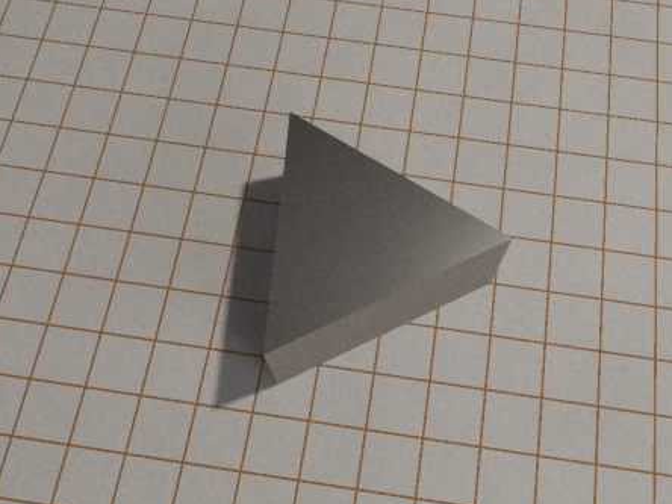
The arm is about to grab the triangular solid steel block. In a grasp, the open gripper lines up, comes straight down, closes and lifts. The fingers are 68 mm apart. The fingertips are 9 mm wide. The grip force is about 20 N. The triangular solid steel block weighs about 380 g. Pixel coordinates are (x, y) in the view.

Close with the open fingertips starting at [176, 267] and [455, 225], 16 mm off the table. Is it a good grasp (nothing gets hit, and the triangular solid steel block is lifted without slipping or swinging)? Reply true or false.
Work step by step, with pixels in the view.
Way in: a finger hits the triangular solid steel block at [467, 218].
Answer: false
